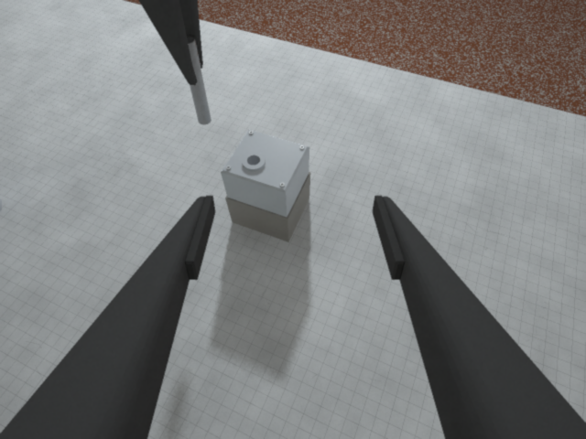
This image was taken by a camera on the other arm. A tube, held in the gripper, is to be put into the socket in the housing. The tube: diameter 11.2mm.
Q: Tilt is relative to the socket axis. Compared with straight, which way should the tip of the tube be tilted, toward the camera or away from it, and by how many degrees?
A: Away from the camera, 5.1°
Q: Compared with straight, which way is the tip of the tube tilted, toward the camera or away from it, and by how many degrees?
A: Toward the camera, 5.1°
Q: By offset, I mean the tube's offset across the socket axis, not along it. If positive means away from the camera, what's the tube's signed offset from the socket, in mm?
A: +28 mm
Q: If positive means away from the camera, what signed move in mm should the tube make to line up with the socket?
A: -28 mm
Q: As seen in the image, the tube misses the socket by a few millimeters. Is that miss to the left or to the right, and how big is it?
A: To the left, 34 mm
